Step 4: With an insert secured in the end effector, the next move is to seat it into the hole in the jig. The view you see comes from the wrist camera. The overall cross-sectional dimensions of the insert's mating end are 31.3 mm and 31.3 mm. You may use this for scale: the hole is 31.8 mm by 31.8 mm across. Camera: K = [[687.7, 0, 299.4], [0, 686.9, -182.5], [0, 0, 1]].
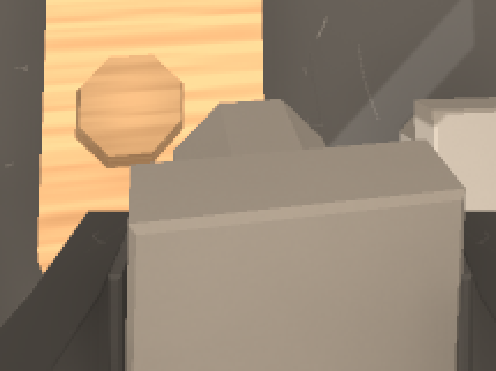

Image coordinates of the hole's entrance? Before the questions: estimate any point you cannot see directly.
(130, 110)

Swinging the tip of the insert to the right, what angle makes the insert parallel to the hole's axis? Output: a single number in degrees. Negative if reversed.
1

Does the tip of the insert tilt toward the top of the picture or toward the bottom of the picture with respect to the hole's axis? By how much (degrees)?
up, 14 degrees

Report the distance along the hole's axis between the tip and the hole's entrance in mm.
Hard to tell from nearly end-on: probably 60 to 84 mm. A look from the side would settle it.

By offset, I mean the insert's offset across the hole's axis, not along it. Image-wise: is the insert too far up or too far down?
Too far up

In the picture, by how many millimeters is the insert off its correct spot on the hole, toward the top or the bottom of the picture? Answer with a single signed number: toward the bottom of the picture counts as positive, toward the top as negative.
-1.4 mm

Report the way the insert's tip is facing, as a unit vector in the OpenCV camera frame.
[-0.22, -0.04, 0.97]

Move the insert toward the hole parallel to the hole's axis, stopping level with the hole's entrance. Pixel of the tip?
(216, 101)

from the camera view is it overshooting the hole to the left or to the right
to the right

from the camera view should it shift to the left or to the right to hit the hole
to the left

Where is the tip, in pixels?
(247, 171)

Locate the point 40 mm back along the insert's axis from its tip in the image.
(285, 312)

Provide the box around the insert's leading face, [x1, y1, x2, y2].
[177, 102, 314, 240]
